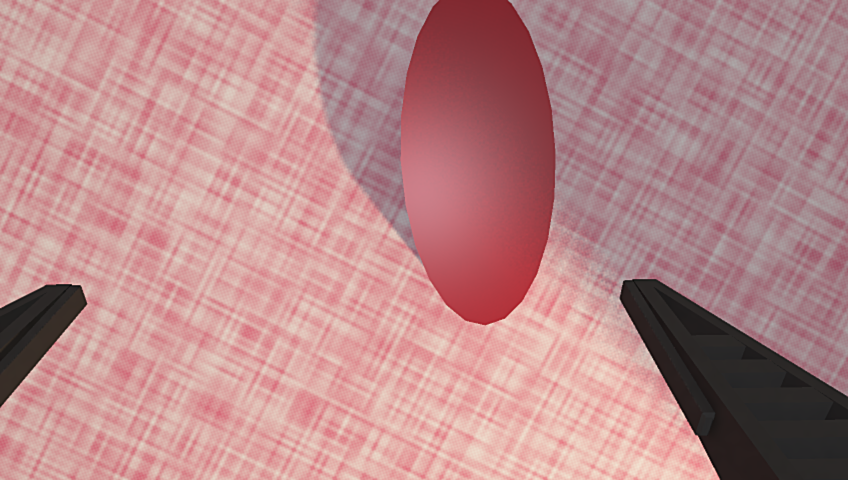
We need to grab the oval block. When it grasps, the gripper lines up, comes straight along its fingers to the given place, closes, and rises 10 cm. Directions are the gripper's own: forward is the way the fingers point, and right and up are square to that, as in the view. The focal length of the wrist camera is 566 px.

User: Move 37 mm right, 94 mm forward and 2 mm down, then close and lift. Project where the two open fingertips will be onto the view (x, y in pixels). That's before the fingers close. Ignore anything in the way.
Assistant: (347, 130) and (637, 129)

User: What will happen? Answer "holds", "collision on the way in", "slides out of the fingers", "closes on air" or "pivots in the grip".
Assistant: holds

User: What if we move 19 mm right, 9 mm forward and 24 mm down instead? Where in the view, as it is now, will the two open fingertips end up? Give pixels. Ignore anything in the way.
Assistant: (232, 361) and (676, 356)
